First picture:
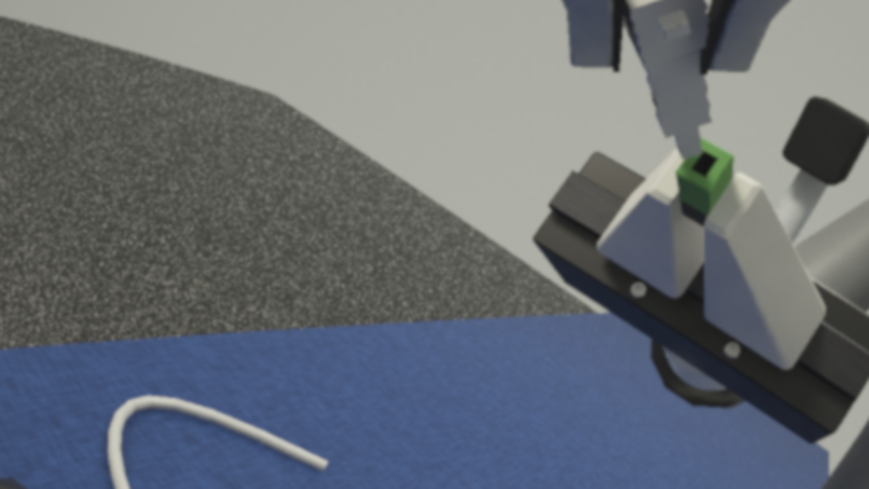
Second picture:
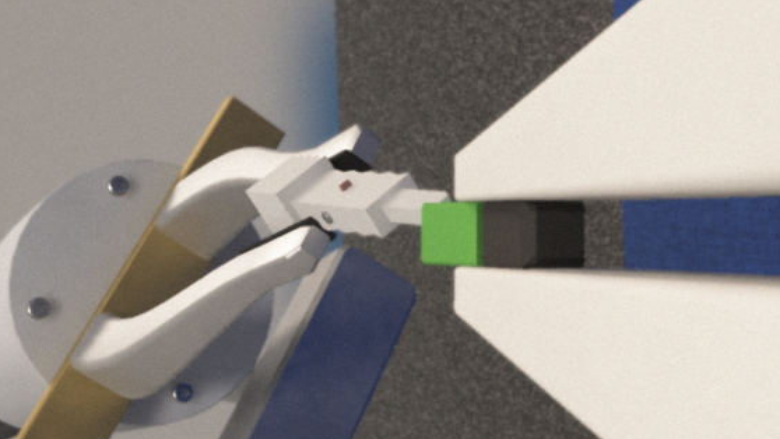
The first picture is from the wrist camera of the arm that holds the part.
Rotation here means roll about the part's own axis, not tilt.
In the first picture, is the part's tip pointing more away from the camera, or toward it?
away

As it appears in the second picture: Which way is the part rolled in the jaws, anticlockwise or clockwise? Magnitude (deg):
18 degrees clockwise
